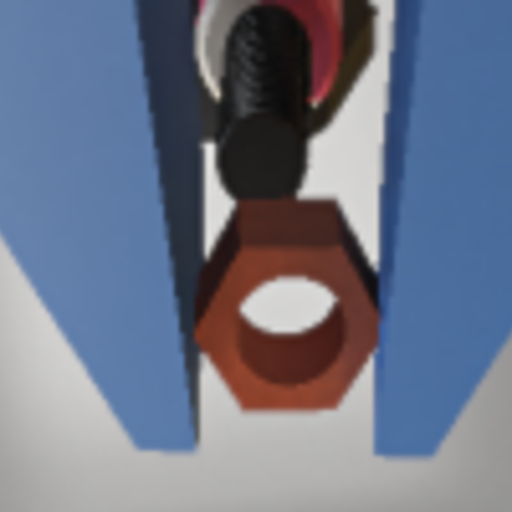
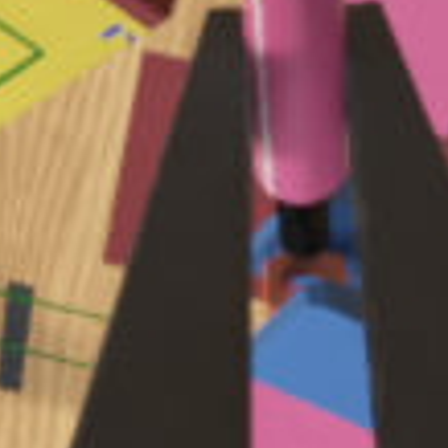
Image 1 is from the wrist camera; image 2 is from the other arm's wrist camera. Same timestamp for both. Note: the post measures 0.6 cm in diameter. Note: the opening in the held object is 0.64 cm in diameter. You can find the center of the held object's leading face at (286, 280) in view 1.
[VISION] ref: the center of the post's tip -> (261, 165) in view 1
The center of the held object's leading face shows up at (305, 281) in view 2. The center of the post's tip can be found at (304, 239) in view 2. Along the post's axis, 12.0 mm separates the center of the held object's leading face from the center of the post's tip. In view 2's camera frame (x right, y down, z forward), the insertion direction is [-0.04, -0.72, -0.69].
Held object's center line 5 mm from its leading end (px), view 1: (290, 332)
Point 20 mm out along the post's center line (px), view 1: (249, 363)
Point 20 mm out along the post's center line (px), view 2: (308, 330)
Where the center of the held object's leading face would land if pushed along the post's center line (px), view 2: (303, 224)
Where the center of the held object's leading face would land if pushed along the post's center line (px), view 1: (291, 167)
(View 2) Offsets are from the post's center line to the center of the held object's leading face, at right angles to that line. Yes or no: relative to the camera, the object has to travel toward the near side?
Yes
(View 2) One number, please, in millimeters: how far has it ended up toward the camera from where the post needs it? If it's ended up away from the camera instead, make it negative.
-2 mm
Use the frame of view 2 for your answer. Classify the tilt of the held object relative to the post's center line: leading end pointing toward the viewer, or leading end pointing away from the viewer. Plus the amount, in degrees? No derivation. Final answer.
Toward, 4.3°
